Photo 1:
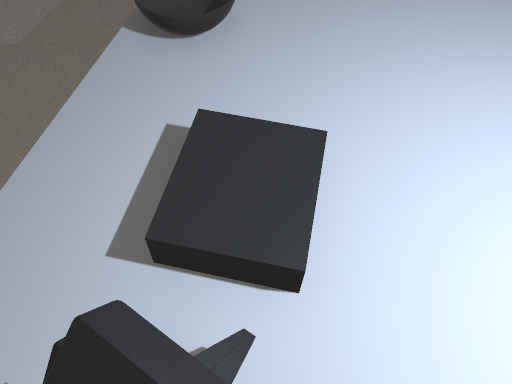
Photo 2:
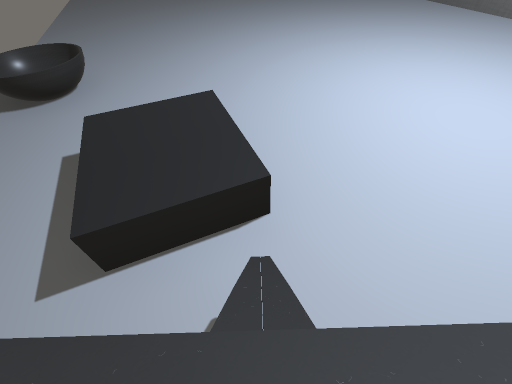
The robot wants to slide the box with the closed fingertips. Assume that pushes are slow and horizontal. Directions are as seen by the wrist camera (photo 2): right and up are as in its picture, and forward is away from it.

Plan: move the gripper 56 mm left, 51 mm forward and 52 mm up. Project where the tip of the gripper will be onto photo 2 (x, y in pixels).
(187, 176)

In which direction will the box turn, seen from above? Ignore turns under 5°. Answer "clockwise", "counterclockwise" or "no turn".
no turn
